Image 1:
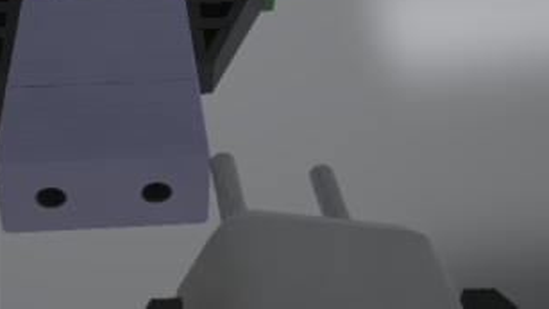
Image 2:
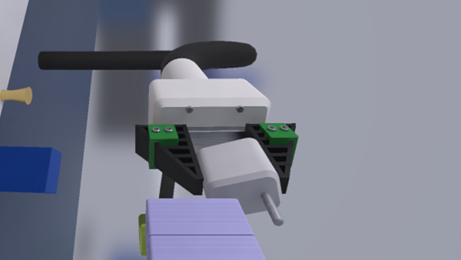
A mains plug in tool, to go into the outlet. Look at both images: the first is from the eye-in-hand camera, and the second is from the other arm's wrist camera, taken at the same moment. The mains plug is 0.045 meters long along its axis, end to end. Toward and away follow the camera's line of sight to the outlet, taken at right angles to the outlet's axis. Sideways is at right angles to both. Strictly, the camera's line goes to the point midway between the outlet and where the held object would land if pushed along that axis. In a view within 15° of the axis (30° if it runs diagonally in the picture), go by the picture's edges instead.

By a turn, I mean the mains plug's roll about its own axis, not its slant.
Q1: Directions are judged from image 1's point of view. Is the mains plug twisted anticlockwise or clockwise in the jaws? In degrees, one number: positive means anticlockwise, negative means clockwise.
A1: -19
